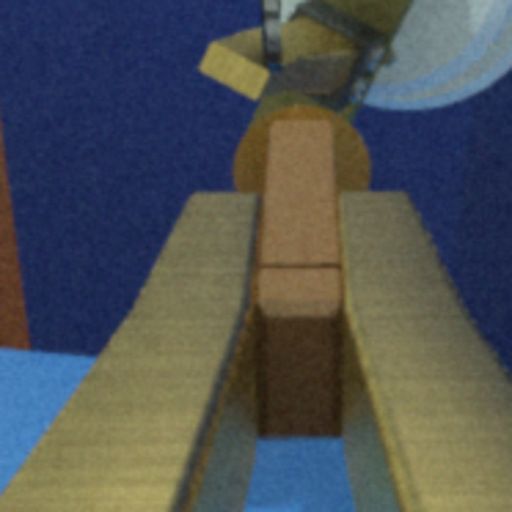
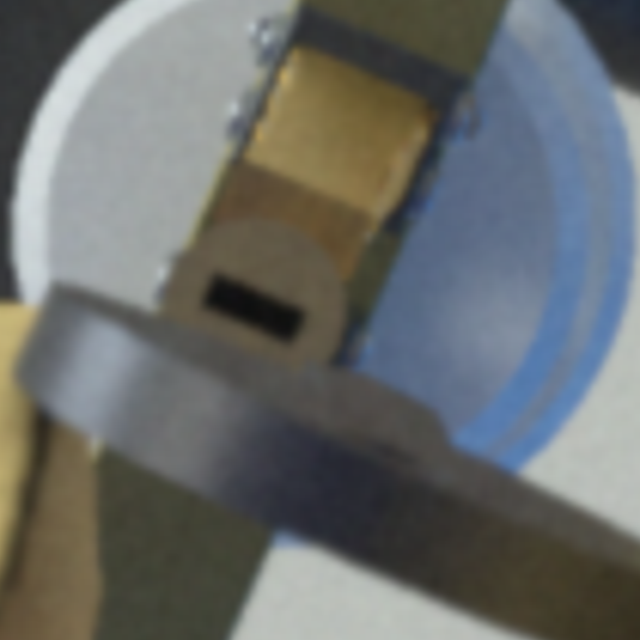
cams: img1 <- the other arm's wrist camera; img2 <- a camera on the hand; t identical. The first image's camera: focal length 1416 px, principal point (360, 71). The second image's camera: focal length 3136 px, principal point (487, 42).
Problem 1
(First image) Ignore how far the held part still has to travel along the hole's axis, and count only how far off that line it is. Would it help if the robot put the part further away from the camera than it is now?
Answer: No
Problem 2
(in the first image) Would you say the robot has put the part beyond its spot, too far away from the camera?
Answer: Yes
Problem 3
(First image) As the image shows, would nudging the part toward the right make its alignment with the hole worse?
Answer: No
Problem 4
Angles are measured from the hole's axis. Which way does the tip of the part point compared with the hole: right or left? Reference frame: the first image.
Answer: Right
